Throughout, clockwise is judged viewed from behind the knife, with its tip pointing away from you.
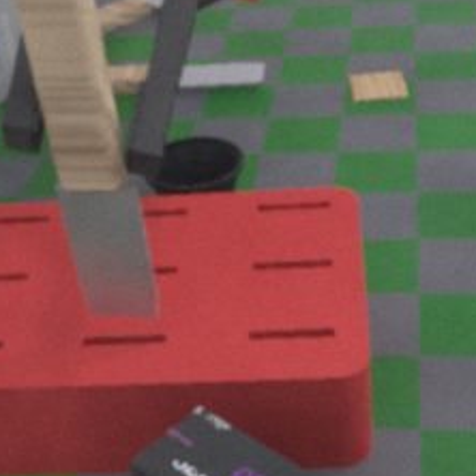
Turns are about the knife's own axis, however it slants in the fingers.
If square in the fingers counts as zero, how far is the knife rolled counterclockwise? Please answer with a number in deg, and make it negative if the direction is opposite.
-11

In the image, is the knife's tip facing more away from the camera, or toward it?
away
